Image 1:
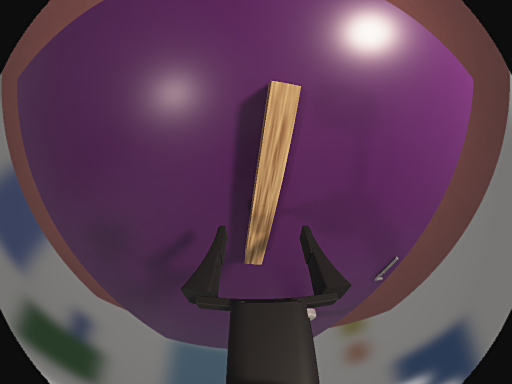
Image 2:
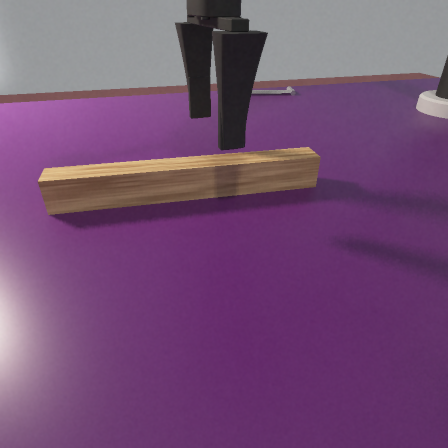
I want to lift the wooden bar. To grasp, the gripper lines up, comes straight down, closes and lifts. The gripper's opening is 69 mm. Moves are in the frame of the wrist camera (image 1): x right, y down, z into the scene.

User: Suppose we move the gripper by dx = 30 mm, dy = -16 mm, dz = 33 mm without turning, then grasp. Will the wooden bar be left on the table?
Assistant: Yes
